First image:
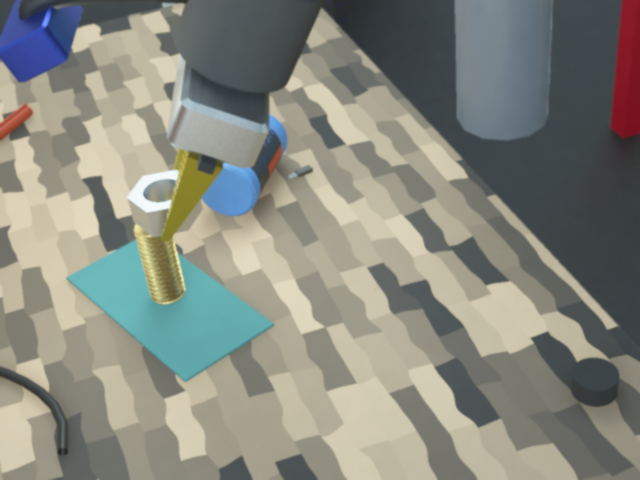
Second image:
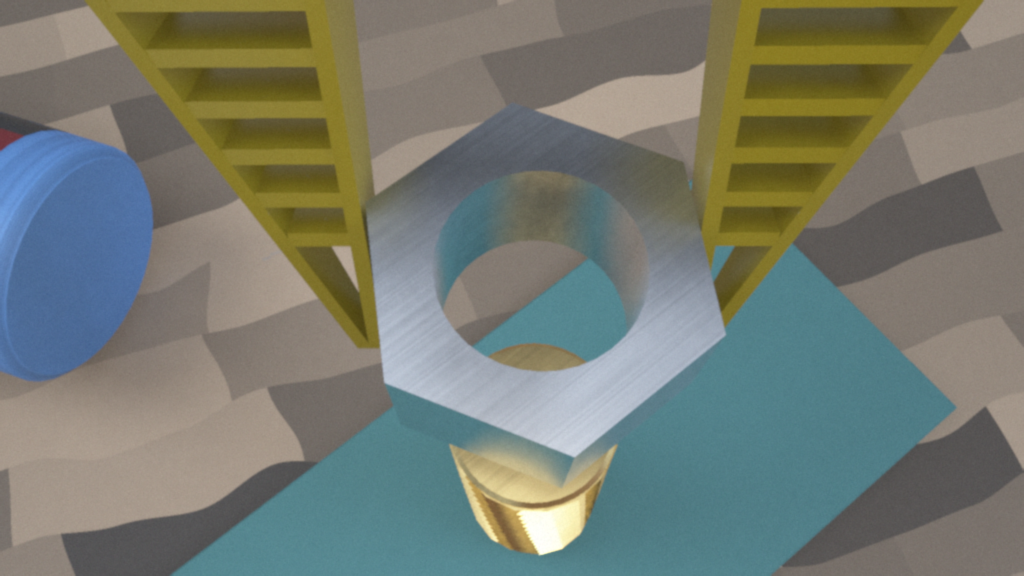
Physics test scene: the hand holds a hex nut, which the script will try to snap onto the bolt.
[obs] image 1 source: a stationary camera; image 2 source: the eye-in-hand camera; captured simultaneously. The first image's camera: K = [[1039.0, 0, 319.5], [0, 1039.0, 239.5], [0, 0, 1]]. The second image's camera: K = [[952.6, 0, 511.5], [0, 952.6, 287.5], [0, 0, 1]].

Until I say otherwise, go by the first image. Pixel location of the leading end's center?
x=168, y=216

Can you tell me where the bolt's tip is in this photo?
x=151, y=225

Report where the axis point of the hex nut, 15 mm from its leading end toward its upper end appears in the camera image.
x=164, y=197

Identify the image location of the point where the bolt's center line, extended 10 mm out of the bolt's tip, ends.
x=148, y=212

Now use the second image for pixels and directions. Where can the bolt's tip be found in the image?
x=533, y=422

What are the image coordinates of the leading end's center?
x=534, y=324

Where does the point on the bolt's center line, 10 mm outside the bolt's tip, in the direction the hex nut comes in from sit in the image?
x=533, y=403

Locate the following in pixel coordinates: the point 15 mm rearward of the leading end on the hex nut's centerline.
x=539, y=284

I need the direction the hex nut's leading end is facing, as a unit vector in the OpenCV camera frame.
[-0.02, 0.36, 0.93]

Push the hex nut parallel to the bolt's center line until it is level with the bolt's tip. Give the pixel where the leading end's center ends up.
x=534, y=338

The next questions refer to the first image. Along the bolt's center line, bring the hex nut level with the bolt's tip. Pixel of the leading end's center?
x=170, y=223

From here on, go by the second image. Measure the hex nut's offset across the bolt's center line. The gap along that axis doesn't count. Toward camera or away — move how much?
11.9 mm toward the camera.

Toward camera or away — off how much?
11.9 mm away from the camera.

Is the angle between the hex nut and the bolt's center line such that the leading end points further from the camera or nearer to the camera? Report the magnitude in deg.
0.1° further

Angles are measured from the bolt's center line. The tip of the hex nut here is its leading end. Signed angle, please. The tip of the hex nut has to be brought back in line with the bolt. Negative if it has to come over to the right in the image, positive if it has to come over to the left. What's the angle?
-2.2°

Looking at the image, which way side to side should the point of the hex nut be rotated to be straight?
Right

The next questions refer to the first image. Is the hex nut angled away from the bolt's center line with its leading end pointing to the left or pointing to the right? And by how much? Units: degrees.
0.6° right

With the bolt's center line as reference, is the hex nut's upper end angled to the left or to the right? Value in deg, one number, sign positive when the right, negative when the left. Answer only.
-0.6
